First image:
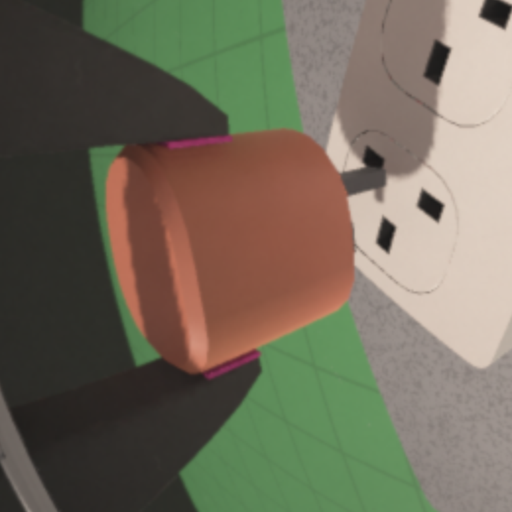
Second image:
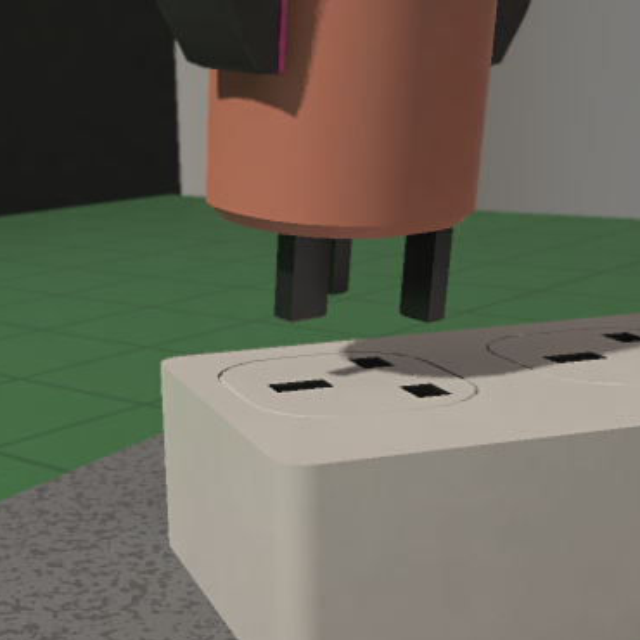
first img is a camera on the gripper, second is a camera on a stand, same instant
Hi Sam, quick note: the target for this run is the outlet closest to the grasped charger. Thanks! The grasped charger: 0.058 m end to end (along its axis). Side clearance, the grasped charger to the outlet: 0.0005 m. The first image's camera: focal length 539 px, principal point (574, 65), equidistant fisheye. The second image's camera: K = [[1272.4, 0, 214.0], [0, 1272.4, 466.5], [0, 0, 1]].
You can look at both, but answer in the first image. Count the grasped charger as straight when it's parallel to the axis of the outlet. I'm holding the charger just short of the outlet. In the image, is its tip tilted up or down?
Up
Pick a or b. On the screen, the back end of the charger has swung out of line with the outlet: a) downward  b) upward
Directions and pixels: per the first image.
a
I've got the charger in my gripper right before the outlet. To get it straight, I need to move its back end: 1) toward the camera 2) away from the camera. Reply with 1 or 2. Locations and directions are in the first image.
2
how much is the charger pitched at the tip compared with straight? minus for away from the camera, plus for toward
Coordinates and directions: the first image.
-5°
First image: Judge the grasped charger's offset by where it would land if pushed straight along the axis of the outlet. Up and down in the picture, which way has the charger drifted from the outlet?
Up
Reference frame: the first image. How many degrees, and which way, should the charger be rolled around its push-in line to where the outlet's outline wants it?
24° clockwise.
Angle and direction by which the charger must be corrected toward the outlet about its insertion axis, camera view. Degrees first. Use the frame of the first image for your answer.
24° clockwise
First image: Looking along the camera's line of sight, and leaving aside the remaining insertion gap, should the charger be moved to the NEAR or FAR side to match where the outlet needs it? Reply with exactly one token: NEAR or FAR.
NEAR
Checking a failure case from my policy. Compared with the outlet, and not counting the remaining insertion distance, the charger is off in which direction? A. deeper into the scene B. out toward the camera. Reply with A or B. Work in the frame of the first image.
A
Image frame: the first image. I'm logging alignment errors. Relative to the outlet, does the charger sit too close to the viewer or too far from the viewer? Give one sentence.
It sits too far from the viewer.
